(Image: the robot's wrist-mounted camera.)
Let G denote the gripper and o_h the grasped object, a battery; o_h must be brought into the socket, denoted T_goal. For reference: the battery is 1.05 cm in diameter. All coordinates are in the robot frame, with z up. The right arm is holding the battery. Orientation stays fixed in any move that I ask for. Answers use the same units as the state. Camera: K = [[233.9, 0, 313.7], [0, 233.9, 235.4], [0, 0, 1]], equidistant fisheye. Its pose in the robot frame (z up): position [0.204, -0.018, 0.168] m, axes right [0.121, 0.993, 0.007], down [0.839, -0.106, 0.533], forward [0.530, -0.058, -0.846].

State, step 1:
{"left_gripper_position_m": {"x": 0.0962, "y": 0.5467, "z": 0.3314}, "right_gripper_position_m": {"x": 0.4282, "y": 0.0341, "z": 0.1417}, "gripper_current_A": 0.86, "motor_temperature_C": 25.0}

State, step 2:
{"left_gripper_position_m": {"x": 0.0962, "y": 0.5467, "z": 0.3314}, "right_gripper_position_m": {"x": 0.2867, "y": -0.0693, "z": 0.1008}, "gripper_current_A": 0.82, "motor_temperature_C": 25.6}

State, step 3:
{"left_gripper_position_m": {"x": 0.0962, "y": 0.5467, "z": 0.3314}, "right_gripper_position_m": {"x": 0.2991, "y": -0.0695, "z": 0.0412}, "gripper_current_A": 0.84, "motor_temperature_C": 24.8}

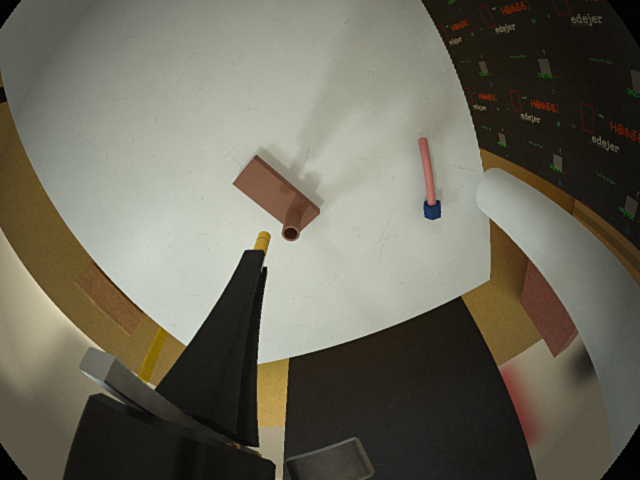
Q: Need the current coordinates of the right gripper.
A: {"x": 0.2991, "y": -0.0695, "z": 0.0412}
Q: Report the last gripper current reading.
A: 0.84 A
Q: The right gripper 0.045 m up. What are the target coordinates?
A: {"x": 0.2991, "y": -0.0695, "z": 0.0862}
